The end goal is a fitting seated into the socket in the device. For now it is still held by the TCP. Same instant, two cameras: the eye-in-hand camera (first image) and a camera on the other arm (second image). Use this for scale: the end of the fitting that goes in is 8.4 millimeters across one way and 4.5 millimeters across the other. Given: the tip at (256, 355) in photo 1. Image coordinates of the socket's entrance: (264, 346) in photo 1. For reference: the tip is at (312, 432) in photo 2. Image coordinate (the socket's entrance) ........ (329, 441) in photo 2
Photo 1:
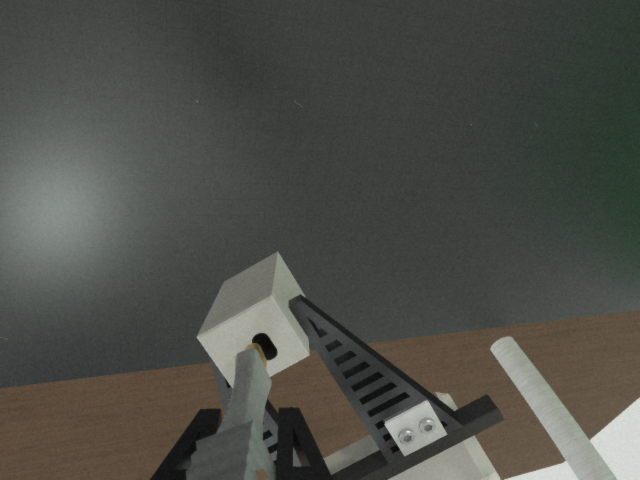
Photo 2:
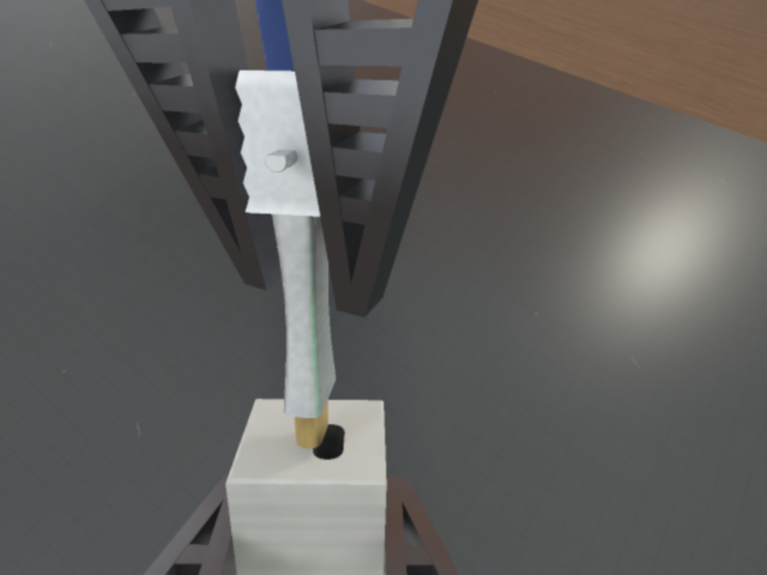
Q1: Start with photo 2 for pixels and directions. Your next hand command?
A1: Turn the fitting 8° counterclockwise, as seen from its tail end. Shift the fitting 2.8 mm right. Then push it straight in.
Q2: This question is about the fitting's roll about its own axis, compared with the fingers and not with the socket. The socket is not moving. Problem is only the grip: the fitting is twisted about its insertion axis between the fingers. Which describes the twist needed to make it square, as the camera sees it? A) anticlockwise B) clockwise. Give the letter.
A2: B
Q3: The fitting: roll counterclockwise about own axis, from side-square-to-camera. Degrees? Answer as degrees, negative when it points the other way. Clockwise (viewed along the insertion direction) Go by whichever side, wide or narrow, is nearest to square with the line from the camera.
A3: -16
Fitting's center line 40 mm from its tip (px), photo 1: (238, 458)
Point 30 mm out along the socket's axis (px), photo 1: (255, 411)
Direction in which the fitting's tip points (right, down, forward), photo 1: [-0.05, -0.22, 0.97]
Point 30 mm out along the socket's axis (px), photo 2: (326, 281)
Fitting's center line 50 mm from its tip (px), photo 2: (301, 129)
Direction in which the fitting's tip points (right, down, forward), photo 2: [-0.02, 0.92, 0.38]
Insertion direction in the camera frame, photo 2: [-0.02, 0.92, 0.38]
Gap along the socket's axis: 2.0 mm
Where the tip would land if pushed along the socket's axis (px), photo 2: (312, 442)
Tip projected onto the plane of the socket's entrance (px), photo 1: (257, 352)
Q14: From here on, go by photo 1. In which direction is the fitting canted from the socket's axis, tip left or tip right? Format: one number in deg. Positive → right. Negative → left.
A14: 0
